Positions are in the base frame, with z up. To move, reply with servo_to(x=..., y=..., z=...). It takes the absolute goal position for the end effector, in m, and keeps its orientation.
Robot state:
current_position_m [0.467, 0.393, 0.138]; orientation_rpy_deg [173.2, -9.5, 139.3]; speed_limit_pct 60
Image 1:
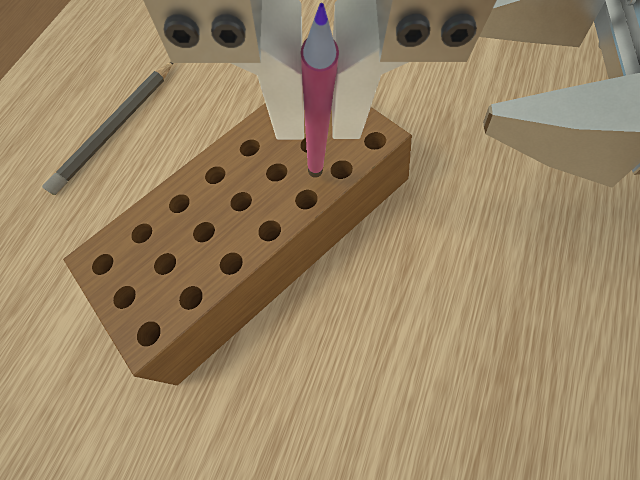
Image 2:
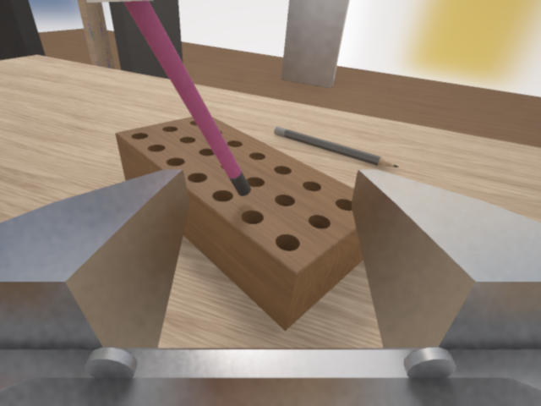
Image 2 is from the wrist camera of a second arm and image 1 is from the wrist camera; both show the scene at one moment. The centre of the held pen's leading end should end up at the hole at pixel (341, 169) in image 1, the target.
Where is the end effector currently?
[0.467, 0.393, 0.138]
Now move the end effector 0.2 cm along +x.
servo_to(x=0.469, y=0.393, z=0.138)
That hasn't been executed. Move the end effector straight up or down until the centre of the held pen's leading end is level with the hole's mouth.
servo_to(x=0.467, y=0.393, z=0.131)
